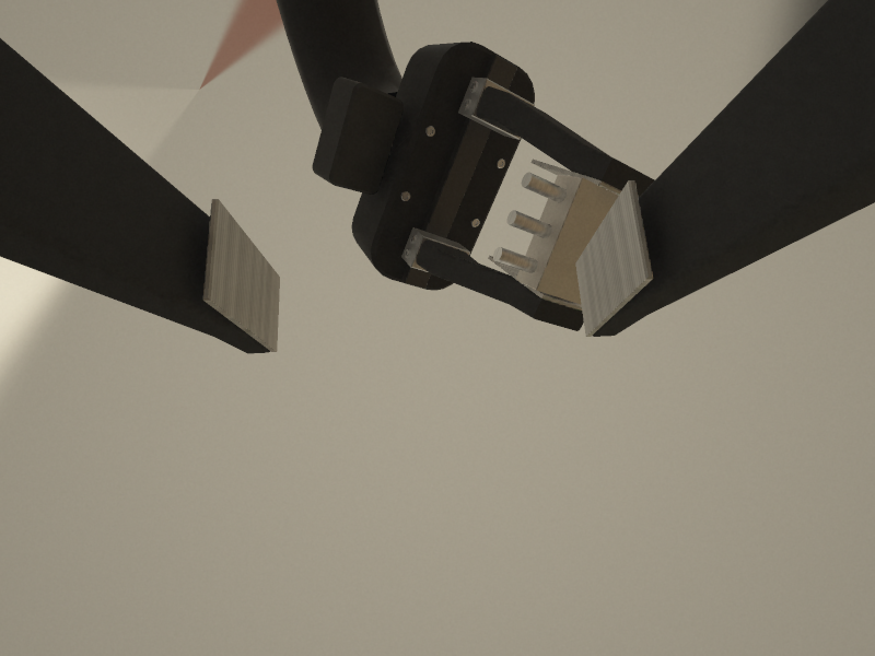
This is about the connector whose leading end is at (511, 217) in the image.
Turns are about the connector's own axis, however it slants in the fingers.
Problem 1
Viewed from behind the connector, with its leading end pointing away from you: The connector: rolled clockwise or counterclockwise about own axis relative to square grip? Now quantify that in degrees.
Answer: clockwise, 6°
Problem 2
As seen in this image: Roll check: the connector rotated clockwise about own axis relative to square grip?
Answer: no
